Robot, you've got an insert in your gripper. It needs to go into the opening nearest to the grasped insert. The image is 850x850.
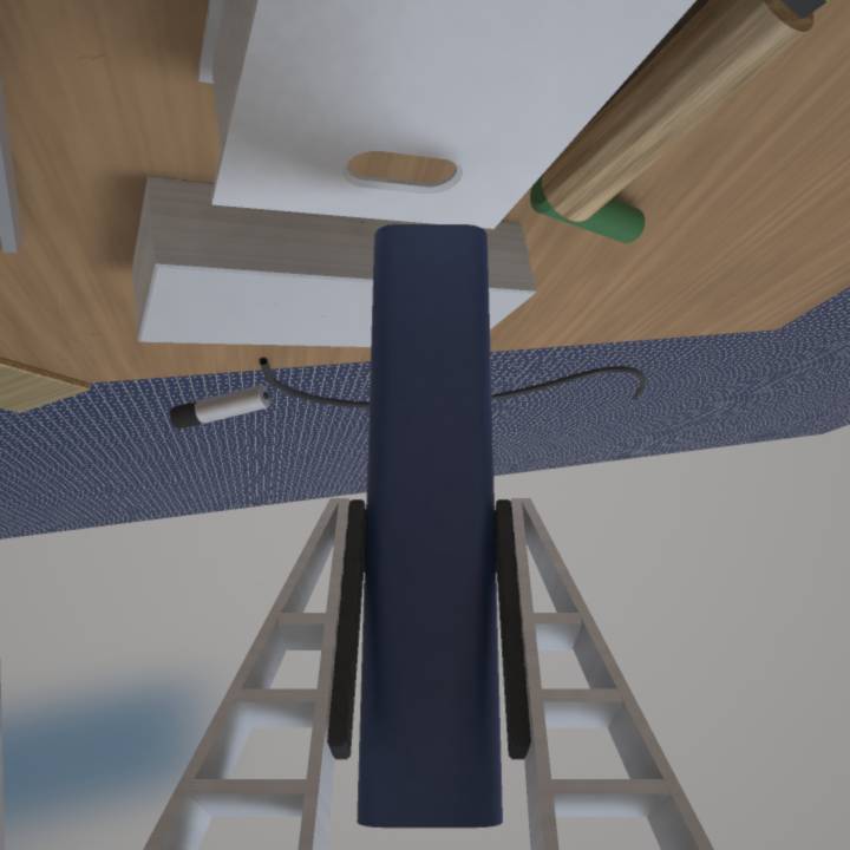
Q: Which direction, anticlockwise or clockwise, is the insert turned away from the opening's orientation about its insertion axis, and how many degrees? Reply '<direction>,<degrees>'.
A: anticlockwise,23.8
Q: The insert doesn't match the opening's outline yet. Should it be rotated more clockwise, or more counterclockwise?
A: It should be rotated more clockwise.
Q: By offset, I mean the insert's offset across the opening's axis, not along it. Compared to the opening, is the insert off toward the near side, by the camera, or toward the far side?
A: Toward the far side, 1.2 mm.
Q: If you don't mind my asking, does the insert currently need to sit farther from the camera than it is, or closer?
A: closer
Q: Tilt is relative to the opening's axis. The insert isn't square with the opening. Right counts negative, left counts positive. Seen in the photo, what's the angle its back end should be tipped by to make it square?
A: -9.4°
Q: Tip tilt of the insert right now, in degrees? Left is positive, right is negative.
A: -9.4°
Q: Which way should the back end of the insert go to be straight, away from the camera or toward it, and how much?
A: Away from the camera, 4.7 degrees.
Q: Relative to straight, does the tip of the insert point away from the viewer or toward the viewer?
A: away
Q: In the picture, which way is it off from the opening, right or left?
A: right
